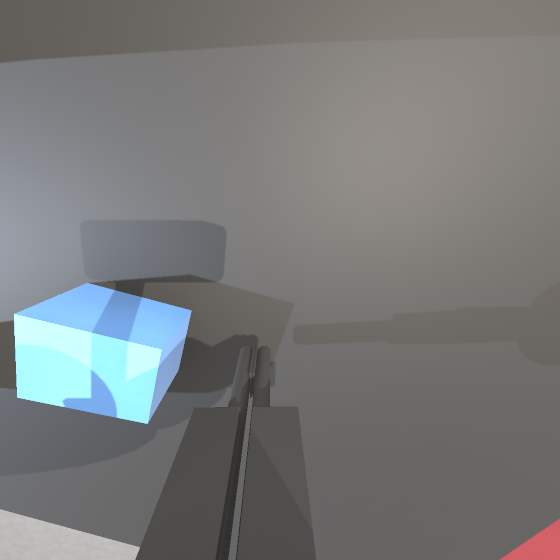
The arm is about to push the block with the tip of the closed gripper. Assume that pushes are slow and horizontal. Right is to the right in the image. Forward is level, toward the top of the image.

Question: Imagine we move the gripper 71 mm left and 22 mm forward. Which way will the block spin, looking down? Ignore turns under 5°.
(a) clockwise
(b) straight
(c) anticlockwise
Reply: c

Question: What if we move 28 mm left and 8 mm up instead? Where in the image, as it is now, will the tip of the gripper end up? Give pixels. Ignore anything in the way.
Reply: (202, 365)

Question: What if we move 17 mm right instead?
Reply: (285, 355)

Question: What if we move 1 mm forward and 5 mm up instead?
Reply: (254, 361)

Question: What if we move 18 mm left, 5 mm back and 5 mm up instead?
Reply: (222, 370)

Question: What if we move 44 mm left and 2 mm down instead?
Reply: (181, 354)
